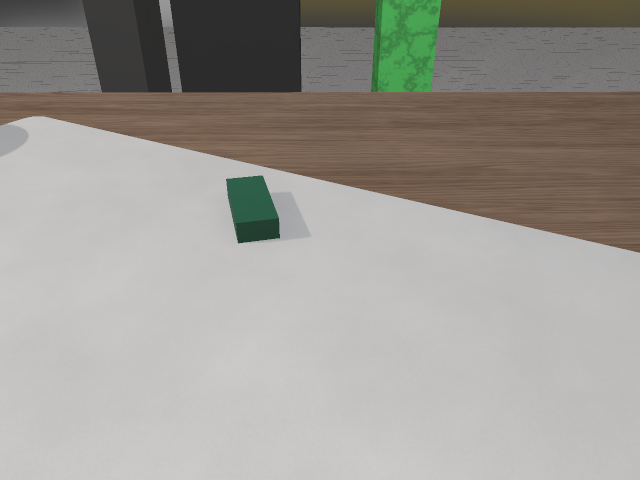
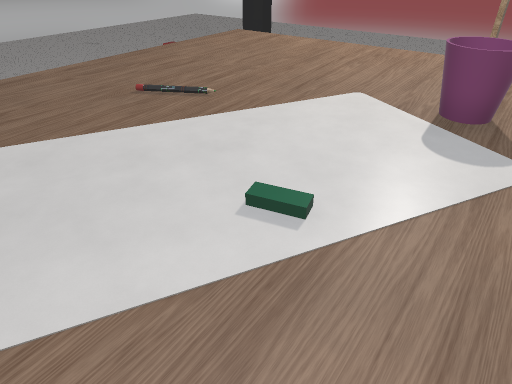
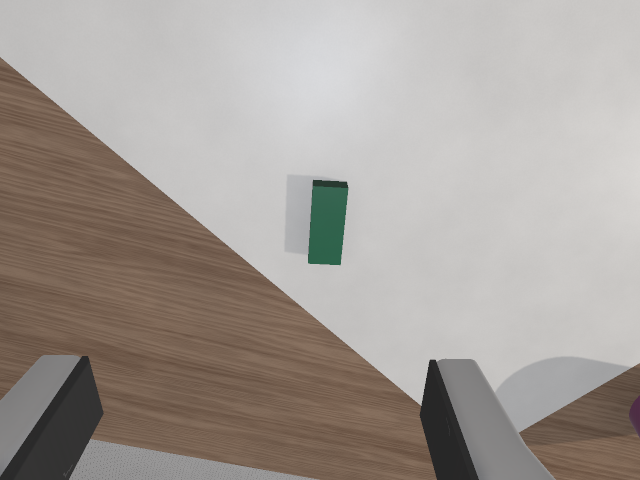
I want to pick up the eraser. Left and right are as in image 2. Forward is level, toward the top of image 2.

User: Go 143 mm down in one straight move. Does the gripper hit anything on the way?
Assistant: No
